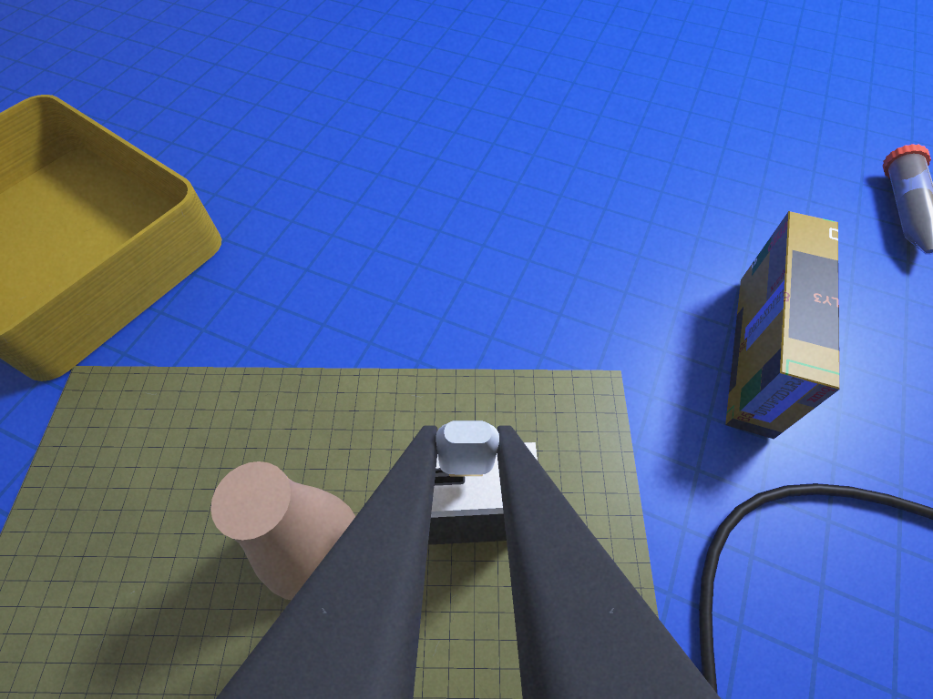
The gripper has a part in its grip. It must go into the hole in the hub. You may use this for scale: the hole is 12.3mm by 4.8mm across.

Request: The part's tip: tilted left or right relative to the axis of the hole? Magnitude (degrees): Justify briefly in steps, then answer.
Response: Tip at (466, 470)
30 mm back along its center line: (467, 445)
If it were straight, that would be at (466, 446)
The difference has a component of 1.2 px right
At about 3.23 px/mm, that's 1.2 / 3.23 = 0.4 mm
Its rear end leans asin(0.4 / 30) = 1° that way, so its tip points left
=> Left, 1 degree
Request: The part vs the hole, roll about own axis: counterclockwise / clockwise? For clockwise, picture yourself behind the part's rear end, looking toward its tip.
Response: Clockwise
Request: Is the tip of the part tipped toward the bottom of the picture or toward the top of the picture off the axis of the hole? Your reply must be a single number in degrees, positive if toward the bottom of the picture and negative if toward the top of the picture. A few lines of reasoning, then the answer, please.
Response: Tip at (466, 470)
30 mm back along its center line: (467, 445)
If it were straight, that would be at (466, 446)
The difference has a component of 1.0 px toward the top of the picture
At about 3.15 px/mm, that's 1.0 / 3.15 = 0.3 mm
Its rear end leans asin(0.3 / 30) = 1° that way, so its tip points toward the bottom of the picture
=> 1
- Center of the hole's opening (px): (446, 476)
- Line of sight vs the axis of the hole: 13 degrees
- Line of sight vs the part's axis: 14 degrees
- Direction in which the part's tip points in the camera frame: [-0.01, 0.45, 0.89]
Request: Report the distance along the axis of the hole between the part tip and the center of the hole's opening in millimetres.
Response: Unclear when looking along the axis: roughly 3 to 24 mm. A side view would help.
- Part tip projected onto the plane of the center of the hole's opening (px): (466, 475)
